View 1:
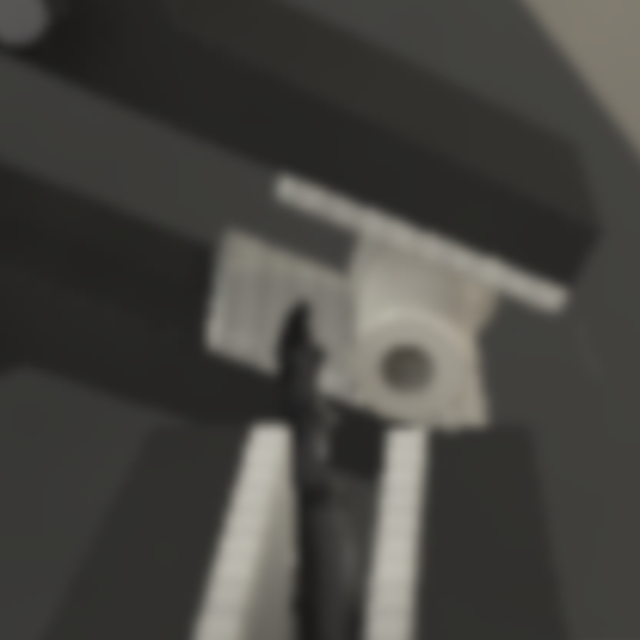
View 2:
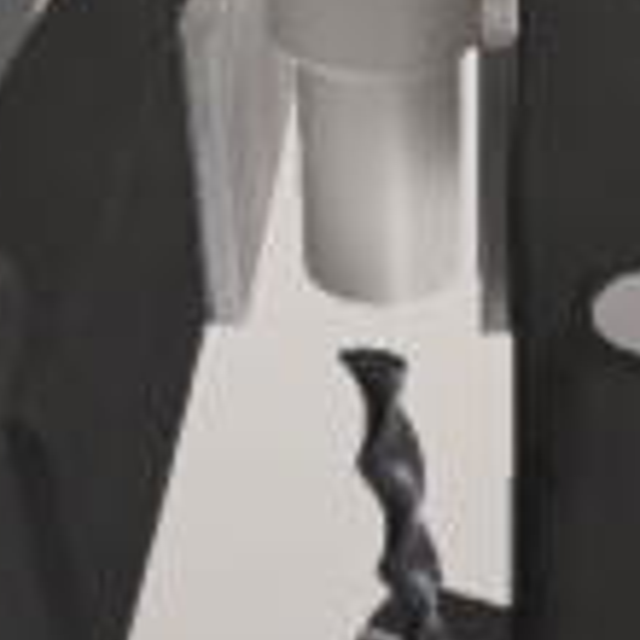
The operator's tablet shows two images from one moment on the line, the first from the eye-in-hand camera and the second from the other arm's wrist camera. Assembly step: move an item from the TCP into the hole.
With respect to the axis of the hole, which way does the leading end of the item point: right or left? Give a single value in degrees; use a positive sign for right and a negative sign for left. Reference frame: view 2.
-5
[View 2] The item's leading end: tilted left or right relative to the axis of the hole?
Left
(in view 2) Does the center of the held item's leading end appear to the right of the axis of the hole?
No
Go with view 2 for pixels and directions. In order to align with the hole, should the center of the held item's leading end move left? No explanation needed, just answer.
No
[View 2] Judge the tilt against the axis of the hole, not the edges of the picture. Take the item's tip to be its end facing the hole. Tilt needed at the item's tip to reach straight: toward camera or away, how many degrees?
Away, 9°
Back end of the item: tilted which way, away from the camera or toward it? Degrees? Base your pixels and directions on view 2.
Away from the camera, 9°
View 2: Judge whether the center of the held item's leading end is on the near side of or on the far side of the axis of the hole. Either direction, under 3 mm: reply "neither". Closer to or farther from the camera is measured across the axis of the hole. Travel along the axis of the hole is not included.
Near side
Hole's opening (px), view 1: [407, 369]
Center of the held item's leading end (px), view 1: [299, 322]
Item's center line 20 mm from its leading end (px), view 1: [311, 448]
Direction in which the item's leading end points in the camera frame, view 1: [-0.10, -0.34, 0.94]
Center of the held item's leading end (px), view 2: [371, 358]
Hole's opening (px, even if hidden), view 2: [383, 268]
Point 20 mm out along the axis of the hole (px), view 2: [390, 515]
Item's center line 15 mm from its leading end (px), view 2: [400, 527]
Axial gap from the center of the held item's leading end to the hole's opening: 1 mm
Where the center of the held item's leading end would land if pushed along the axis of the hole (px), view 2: [371, 350]
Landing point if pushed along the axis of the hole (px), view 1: [300, 319]
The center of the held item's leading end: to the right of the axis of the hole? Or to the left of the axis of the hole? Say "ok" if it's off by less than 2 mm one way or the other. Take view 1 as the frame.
Left
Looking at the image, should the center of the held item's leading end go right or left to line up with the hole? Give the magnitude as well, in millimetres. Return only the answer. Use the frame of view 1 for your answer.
Right, 9 mm
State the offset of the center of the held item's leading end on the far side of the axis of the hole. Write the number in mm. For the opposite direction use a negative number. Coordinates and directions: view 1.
-2
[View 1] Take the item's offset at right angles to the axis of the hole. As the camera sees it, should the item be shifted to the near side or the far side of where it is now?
the far side
